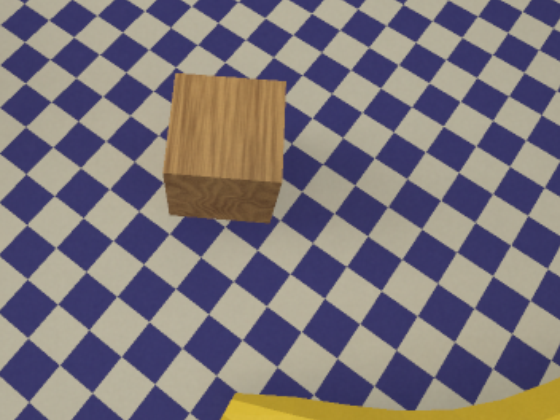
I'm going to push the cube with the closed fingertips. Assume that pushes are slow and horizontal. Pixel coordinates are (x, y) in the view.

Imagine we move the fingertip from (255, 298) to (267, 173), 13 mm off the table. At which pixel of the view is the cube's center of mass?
(224, 151)

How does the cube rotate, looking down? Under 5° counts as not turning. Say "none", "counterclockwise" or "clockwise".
counterclockwise
